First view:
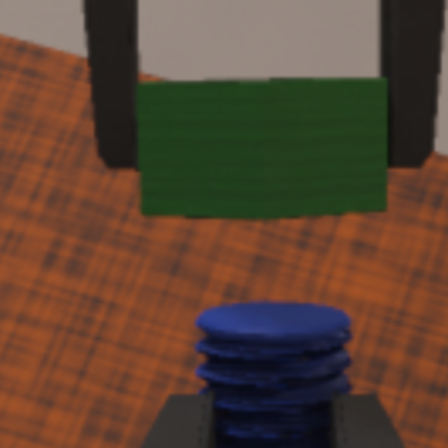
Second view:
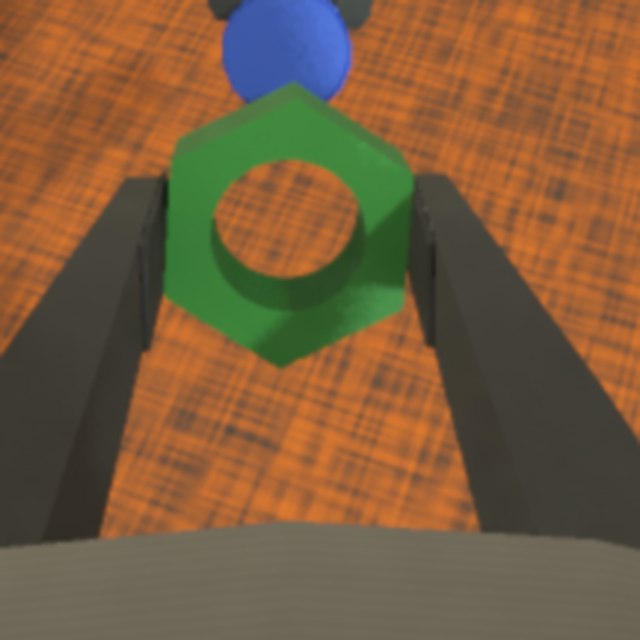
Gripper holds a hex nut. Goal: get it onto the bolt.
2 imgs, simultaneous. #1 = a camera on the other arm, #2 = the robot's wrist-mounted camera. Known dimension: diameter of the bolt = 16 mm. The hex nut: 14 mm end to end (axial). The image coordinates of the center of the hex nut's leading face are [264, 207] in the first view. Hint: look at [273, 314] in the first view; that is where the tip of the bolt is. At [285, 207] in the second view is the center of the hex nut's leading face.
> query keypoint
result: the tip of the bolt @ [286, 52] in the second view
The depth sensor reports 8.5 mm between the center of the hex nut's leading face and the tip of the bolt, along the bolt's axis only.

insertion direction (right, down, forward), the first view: [0.00, 0.98, 0.22]
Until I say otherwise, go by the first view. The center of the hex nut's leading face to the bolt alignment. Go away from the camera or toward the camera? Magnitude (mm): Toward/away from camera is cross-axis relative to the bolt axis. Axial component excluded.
17 mm toward
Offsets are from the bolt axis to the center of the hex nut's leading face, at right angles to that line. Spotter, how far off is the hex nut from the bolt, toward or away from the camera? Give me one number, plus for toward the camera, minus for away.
-17 mm
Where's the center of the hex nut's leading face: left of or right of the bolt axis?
left
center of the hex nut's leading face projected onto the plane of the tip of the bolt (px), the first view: [264, 285]
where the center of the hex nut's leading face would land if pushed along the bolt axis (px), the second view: [285, 194]
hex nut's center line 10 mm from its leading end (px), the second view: [287, 228]
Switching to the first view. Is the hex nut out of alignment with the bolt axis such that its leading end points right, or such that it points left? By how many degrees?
1° right
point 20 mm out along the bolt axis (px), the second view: [286, 68]
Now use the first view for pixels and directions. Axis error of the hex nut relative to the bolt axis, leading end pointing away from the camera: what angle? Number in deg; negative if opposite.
-2
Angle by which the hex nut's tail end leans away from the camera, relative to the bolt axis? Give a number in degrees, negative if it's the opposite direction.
2
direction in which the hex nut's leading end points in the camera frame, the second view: [-0.04, -0.18, 0.98]
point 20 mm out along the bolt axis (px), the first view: [273, 110]
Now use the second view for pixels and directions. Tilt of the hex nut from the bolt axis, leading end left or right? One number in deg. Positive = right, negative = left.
-1
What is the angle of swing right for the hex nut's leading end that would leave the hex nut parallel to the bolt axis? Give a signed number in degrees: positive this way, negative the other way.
1
